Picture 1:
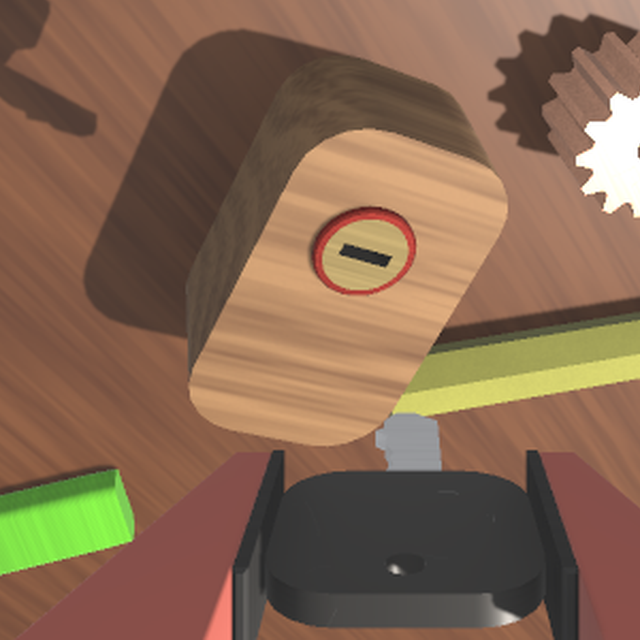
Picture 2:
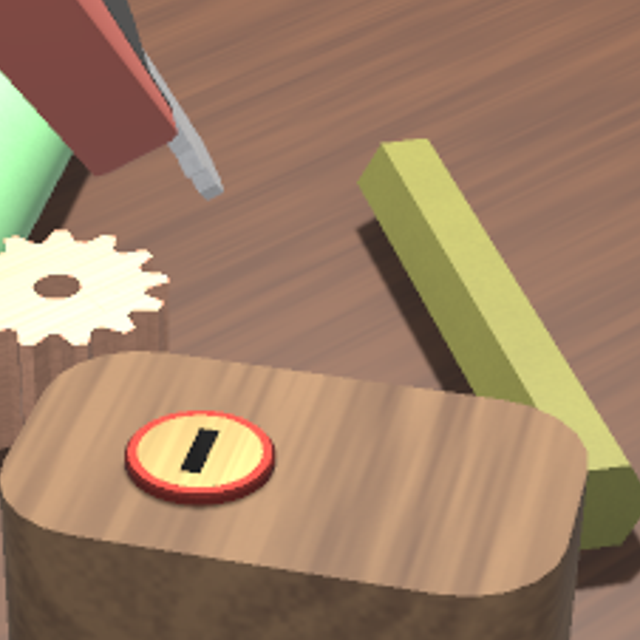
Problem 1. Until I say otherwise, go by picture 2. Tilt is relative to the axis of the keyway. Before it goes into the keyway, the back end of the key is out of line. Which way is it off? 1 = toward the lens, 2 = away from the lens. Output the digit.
1

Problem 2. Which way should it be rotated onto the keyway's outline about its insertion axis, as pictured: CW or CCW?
CW

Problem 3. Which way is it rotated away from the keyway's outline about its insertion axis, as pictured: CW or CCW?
CCW

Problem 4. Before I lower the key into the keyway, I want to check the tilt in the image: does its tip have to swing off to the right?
No

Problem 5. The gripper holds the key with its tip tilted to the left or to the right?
The tip is tilted to the right.

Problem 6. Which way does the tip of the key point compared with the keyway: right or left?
Right

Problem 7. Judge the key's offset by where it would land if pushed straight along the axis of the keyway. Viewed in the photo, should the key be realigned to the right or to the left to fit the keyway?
Left
